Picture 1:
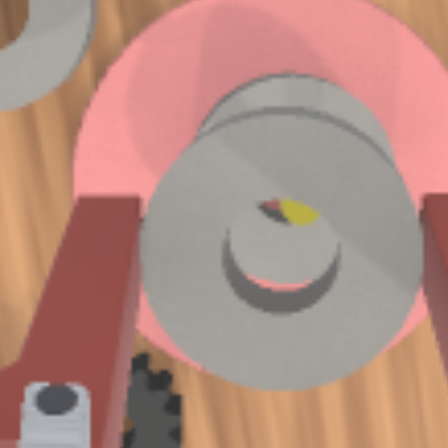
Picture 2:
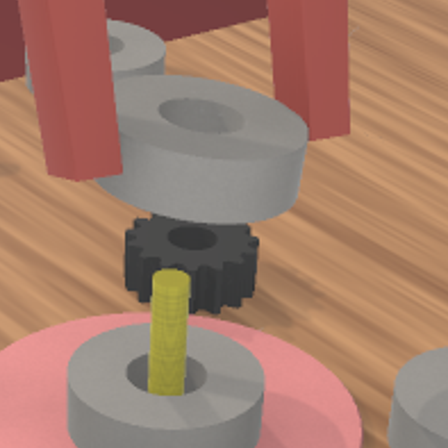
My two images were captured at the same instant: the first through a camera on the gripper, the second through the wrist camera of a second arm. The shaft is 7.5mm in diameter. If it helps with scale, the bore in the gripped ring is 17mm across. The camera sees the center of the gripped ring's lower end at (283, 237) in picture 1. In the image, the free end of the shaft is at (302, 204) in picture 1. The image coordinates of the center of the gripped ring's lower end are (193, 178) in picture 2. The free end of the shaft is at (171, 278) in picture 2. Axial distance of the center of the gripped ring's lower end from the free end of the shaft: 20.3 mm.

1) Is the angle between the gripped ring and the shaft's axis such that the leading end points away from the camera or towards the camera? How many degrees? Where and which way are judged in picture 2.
Towards, 3°
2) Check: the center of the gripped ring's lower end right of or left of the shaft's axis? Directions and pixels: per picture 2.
Right
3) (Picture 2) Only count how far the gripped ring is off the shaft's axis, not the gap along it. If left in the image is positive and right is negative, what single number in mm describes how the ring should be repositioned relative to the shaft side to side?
+3.2 mm
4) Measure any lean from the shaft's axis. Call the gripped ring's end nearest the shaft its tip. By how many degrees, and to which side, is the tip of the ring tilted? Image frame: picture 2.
5° to the left
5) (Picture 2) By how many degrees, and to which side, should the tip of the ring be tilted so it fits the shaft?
5° to the right
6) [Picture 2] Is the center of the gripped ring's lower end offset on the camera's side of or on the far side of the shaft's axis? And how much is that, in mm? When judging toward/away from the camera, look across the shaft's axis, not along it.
Far side, 3.6 mm
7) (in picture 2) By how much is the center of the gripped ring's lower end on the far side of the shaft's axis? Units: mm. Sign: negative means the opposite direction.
3.6
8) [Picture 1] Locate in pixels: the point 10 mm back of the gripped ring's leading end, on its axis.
(281, 252)
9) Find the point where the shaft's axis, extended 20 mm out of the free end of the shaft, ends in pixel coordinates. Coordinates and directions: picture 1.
(313, 228)
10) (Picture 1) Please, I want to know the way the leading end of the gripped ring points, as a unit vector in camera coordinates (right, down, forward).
[0.08, -0.08, 0.99]
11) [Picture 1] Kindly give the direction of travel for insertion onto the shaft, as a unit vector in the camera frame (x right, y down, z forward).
[-0.02, -0.08, 1.00]
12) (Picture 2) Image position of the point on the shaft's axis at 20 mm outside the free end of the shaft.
(176, 186)
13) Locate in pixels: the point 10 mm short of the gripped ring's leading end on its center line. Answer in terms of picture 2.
(200, 129)
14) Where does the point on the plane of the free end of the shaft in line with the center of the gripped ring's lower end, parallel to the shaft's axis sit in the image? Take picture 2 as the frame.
(188, 270)
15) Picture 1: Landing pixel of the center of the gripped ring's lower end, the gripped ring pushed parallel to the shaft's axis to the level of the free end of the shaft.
(275, 211)
